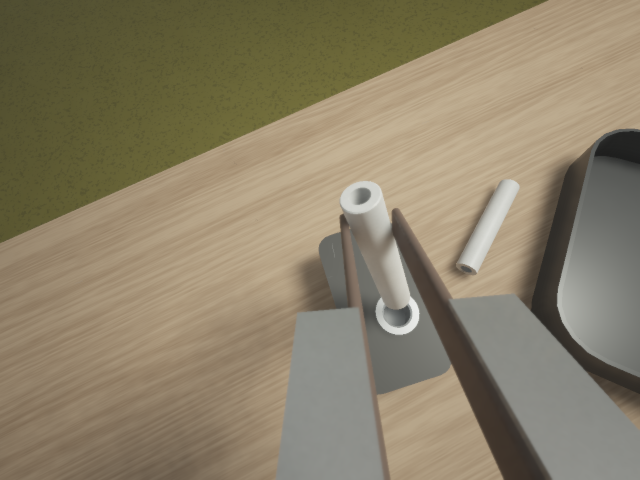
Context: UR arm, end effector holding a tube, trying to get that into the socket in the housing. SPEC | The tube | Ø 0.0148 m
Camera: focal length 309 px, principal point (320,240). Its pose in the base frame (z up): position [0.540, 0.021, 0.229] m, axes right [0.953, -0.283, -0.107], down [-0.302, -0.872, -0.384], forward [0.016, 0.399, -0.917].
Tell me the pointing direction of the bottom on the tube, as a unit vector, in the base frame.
[0.16, -0.29, -0.94]

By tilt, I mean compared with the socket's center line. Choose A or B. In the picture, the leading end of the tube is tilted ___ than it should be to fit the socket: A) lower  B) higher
A

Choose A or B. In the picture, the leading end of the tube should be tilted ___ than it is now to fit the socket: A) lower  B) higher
B

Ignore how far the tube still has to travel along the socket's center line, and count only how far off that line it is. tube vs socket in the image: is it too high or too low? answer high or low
high

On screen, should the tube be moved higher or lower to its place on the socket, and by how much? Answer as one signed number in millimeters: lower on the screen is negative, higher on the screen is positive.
-4.4 mm

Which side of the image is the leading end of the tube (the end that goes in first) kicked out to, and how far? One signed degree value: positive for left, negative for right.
-13.8°

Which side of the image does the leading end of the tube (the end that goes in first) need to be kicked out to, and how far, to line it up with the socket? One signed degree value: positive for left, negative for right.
13.8°

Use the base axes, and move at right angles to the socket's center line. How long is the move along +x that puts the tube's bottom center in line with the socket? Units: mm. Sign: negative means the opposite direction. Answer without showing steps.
+1.7

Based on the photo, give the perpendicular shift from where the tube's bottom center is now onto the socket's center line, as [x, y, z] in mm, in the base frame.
[1.7, -5.2, 0.0]

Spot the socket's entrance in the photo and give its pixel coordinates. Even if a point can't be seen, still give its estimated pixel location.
(397,312)

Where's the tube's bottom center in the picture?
(396,296)

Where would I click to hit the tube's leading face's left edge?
(382,298)

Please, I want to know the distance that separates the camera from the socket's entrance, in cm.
19.6 cm

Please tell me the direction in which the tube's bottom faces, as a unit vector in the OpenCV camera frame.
[0.34, 0.56, 0.75]

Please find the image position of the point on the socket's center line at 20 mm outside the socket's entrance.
(401,306)

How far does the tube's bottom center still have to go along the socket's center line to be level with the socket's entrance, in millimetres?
Can't tell exactly from nearly end-on: probably 9 to 29 mm. A look from the side would help.

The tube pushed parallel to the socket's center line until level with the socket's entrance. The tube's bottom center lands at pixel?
(391,305)

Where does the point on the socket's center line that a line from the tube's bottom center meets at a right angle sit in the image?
(402,304)
